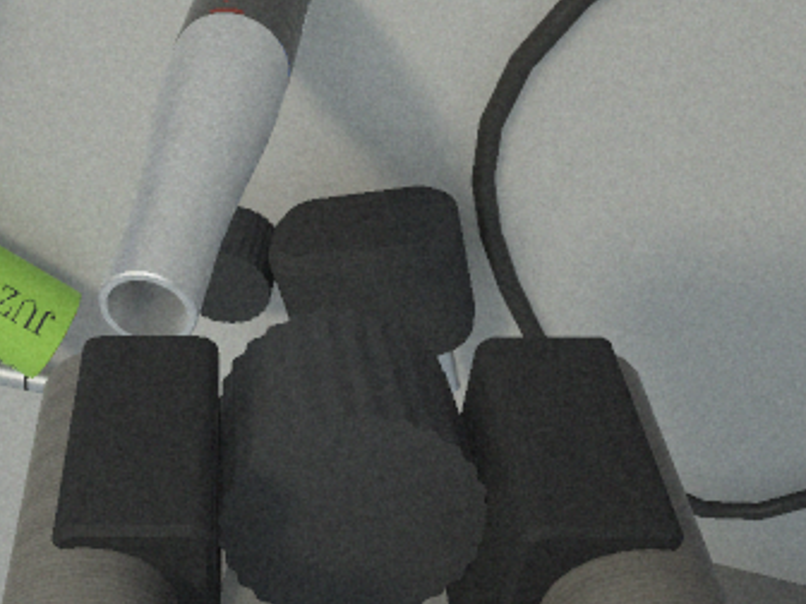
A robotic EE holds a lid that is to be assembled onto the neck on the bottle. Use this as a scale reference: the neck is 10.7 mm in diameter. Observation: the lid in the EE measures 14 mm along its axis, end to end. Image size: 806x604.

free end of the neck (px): (147, 311)
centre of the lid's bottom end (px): (333, 409)
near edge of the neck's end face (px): (152, 275)
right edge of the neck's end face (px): (196, 324)
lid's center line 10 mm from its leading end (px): (346, 490)
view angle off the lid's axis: 35°
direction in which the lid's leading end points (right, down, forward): [-0.01, -0.55, 0.83]

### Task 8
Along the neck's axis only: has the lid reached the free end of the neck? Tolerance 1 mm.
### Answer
no
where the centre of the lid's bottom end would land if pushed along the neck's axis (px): (362, 224)
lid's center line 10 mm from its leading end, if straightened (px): (315, 515)

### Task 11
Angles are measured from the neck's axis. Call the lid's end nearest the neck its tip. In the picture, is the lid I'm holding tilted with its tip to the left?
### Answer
Yes

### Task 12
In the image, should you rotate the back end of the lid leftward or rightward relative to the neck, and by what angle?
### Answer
Leftward, 8°

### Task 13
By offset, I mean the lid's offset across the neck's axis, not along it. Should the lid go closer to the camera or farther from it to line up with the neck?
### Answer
Farther

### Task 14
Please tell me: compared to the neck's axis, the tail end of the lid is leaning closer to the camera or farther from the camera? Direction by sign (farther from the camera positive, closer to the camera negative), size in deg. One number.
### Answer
-18

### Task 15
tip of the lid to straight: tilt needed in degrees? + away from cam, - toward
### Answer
-18°
